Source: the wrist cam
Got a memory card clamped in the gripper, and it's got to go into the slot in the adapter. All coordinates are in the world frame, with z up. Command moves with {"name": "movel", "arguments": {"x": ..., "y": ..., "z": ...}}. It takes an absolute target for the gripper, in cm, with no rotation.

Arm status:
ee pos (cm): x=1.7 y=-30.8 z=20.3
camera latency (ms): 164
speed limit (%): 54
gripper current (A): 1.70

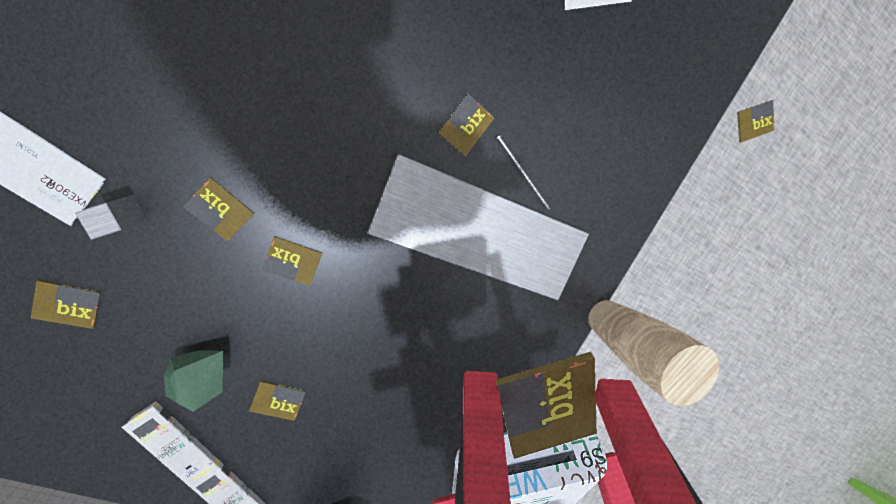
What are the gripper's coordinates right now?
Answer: x=1.7 y=-30.8 z=20.3
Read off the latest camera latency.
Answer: 164 ms
